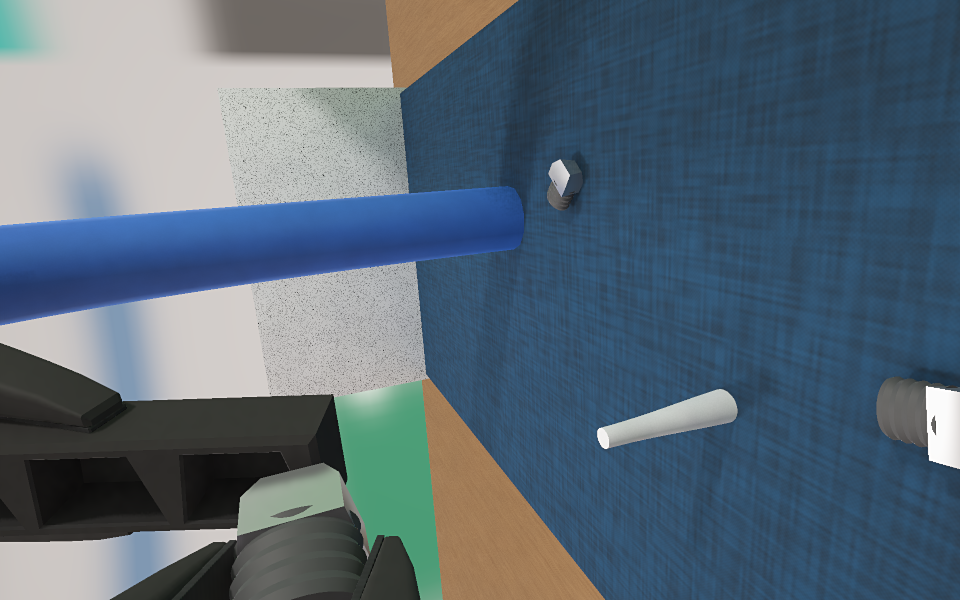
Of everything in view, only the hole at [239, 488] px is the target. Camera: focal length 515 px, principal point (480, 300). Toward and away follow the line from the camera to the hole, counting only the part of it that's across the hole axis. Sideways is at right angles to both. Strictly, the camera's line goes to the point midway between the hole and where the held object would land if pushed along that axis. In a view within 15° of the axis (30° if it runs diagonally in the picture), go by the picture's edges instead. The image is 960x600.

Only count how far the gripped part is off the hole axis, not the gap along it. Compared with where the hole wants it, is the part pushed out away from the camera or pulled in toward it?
Pulled in
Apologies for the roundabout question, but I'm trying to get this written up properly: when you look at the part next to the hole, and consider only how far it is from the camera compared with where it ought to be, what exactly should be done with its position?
Move it farther from the camera
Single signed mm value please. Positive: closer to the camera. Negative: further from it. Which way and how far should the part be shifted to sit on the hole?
-11
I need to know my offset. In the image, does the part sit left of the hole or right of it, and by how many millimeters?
Right of it, 14 mm
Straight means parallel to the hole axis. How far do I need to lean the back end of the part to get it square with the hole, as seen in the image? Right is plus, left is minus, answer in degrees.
-17°
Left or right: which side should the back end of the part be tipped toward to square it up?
Left
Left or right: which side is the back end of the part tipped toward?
Right
